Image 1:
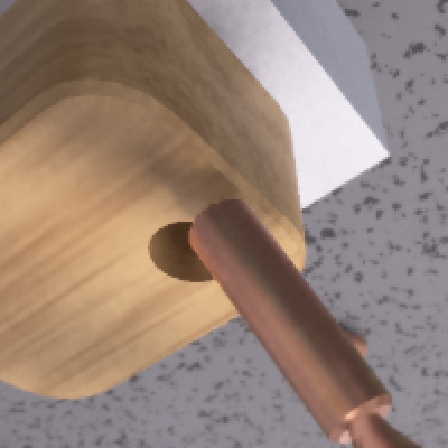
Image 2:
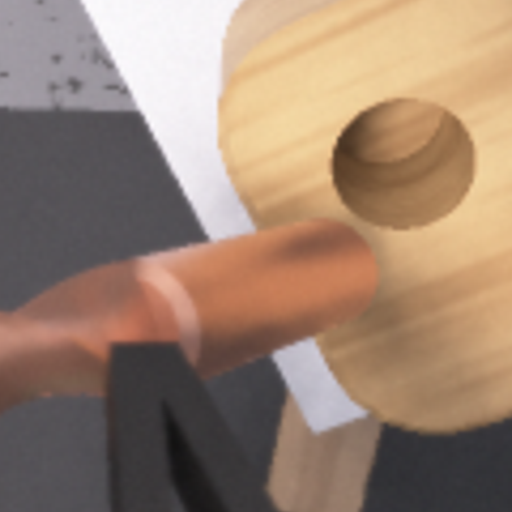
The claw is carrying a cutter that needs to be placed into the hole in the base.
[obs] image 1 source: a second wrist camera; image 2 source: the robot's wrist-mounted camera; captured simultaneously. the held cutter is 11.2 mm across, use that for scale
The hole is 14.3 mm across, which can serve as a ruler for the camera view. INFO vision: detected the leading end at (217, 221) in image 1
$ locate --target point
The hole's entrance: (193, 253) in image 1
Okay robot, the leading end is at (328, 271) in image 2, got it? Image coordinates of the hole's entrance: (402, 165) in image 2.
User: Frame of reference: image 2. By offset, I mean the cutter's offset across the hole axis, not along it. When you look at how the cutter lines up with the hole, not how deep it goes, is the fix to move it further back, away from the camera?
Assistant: No
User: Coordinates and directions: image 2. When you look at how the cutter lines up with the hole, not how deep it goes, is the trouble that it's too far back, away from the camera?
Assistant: Yes
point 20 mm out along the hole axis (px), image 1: (194, 346)
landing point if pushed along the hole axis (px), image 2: (325, 253)
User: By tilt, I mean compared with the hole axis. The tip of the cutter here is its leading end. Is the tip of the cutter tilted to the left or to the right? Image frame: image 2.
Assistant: The tip is tilted to the right.
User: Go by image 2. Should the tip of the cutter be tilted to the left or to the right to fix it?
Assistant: The tip should be tilted to the left.
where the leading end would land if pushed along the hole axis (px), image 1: (217, 200)
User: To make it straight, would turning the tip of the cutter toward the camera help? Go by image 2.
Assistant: Yes
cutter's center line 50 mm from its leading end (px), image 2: (64, 352)
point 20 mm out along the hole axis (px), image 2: (428, 236)
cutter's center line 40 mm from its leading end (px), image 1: (363, 421)
